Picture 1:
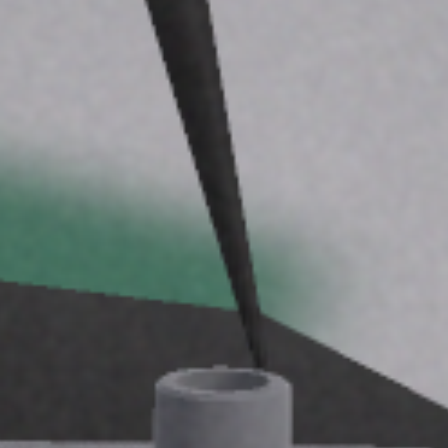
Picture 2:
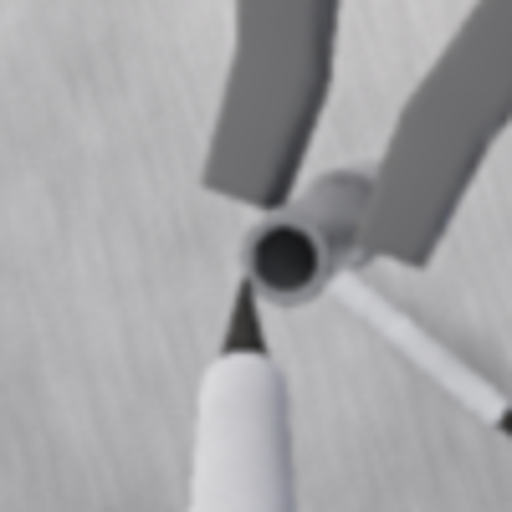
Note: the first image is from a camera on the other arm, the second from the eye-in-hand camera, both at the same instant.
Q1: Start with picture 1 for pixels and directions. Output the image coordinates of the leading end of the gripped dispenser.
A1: (262, 366)
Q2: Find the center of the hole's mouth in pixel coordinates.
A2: (222, 380)
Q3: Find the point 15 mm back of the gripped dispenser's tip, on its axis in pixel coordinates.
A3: (222, 196)
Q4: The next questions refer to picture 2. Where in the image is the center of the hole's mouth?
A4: (285, 259)
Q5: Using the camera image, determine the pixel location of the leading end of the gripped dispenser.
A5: (245, 283)
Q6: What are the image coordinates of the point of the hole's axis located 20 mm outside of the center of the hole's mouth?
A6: (248, 284)
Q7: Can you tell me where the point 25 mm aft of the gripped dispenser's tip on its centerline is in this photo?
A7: (244, 346)
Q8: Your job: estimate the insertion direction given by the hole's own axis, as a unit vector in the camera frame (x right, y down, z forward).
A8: [0.24, -0.13, 0.96]
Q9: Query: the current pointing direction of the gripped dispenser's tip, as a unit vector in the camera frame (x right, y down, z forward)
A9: [0.03, -0.24, 0.97]
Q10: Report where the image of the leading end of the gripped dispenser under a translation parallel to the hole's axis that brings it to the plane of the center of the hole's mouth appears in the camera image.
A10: (245, 282)
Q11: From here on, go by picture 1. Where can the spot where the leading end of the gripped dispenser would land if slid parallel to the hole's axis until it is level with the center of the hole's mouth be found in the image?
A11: (262, 370)
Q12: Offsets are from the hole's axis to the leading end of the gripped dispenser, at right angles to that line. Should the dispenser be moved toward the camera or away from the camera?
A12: toward the camera
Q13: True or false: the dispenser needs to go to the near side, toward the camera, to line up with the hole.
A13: True
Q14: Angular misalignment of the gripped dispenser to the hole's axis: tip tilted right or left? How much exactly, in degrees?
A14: right, 14 degrees
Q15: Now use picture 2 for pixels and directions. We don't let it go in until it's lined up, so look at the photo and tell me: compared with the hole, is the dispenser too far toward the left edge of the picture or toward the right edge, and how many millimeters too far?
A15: Toward the left edge, 4.7 mm
